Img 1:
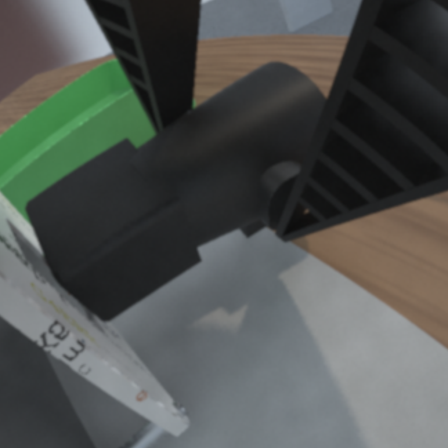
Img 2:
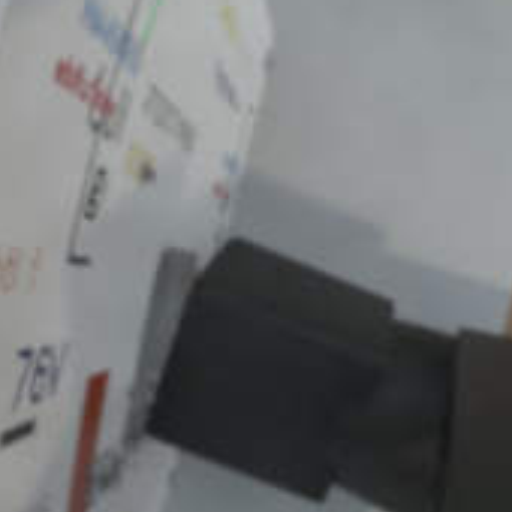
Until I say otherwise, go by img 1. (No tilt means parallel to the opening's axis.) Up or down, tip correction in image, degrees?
Down 8°

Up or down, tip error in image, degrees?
Up 8°

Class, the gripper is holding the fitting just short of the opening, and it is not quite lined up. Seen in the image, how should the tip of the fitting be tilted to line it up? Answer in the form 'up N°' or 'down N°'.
down 8°

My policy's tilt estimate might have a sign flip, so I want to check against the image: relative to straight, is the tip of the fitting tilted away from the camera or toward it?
The tip is tilted away from the camera.

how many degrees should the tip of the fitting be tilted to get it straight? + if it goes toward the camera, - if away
+7°

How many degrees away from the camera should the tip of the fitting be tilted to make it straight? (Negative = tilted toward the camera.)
-7°

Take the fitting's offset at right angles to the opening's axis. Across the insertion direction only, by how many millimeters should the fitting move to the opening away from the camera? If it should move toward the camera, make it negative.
-3.2 mm
